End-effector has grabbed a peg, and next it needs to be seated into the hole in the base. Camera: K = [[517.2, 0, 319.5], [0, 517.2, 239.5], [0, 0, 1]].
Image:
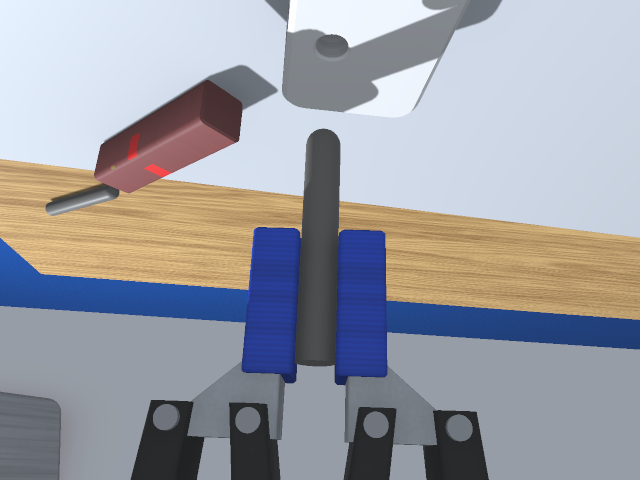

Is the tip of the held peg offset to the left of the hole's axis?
Yes

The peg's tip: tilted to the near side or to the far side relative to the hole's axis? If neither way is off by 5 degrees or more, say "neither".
neither

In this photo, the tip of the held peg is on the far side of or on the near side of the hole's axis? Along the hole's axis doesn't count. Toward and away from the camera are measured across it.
Near side

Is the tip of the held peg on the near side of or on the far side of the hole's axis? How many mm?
Near side, 3.5 mm

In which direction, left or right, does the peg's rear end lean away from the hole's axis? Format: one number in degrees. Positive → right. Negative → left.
0.0

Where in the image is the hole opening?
(332, 48)

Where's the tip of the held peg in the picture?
(323, 131)

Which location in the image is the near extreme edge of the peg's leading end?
(324, 127)

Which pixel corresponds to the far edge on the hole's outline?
(331, 59)

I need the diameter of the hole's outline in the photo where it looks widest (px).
33 px

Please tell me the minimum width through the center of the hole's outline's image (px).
23 px

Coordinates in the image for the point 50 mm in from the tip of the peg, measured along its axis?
(316, 335)

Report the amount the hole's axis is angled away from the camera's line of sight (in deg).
47.8 degrees

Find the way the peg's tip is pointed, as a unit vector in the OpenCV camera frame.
[0.04, -0.93, 0.37]

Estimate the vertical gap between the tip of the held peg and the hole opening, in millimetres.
29.0 mm

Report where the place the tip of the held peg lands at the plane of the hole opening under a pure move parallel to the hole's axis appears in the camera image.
(327, 38)
